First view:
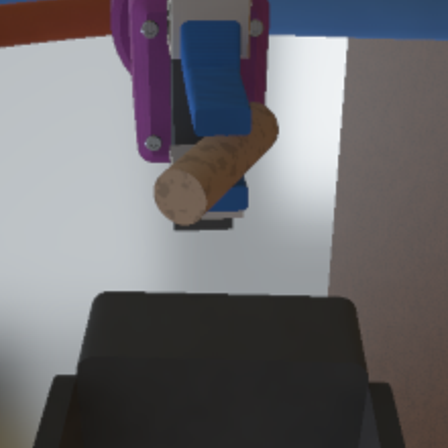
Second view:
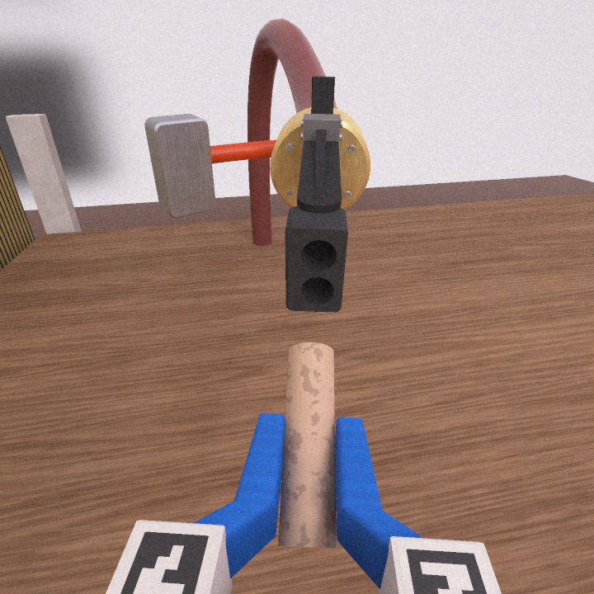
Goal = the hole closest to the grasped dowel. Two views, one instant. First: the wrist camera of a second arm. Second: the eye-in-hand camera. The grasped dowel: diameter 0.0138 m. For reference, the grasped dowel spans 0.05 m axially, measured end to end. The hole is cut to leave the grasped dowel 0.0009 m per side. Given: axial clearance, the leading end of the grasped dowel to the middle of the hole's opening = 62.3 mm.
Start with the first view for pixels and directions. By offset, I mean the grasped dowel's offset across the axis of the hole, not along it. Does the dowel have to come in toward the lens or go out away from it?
out
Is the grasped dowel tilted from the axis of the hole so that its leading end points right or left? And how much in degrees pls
22° left
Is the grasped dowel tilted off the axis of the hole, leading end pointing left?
Yes
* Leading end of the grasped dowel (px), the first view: (179, 197)
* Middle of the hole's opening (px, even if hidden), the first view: (174, 359)
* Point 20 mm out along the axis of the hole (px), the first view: (180, 300)
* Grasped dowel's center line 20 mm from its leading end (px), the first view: (212, 166)
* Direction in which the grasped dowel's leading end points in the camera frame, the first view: [-0.38, 0.56, -0.73]
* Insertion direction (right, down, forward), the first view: [-0.02, 0.63, -0.78]
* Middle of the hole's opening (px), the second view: (318, 256)
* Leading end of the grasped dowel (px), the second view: (311, 352)
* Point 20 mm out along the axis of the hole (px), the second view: (318, 281)
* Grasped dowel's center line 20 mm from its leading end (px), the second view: (309, 418)
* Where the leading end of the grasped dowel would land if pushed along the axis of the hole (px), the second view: (315, 251)
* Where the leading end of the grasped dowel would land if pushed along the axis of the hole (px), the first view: (161, 351)
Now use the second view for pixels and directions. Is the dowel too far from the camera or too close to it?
Too close to the camera, by 2.3 mm.
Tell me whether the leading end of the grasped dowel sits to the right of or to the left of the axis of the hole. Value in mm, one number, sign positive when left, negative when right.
1.7
